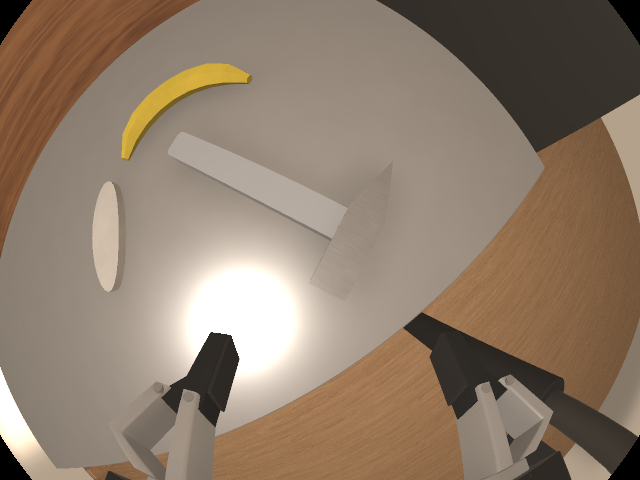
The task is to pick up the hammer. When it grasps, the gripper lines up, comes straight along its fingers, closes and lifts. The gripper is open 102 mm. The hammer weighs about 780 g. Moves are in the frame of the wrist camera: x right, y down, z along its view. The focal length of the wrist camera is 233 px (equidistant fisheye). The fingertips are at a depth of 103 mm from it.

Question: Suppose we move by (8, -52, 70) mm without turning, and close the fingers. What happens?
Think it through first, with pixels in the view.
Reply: Open fingertips: (274, 242) and (407, 244)
Their height above the table: 34 mm
Way in: clear.
The fingers overlap it by 3 mm from their tips.
They meet a corner or a slope.
That's too steep for friction to hold.
Answer: It slips out of the fingers as they lift.

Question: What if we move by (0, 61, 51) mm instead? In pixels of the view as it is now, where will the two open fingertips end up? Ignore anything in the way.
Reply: (266, 386) and (395, 385)

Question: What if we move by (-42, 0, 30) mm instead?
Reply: (193, 320) and (349, 331)

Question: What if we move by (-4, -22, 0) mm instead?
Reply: (225, 305) and (433, 306)

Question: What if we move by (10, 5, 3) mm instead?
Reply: (258, 356) and (447, 349)

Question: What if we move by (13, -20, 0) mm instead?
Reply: (258, 312) and (460, 307)

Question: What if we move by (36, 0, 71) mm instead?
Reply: (312, 309) and (434, 305)

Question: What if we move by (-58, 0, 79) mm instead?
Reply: (205, 301) and (322, 308)

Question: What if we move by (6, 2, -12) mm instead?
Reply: (240, 364) and (454, 357)
